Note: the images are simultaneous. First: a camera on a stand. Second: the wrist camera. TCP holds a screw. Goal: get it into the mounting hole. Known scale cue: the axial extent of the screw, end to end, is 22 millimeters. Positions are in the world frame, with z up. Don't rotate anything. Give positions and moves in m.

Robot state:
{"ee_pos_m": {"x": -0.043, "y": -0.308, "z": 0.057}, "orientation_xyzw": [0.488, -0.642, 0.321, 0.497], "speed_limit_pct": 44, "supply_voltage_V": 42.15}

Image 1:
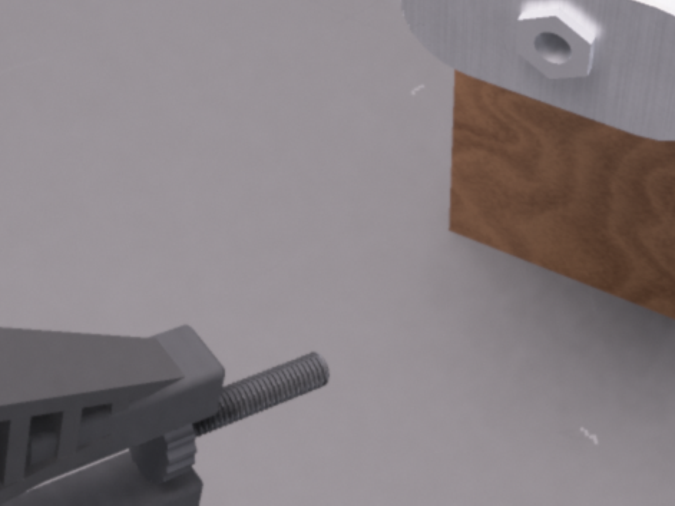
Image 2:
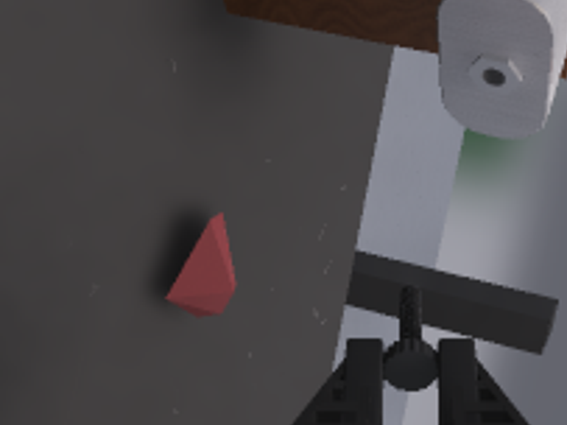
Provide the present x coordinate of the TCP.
-0.043 m
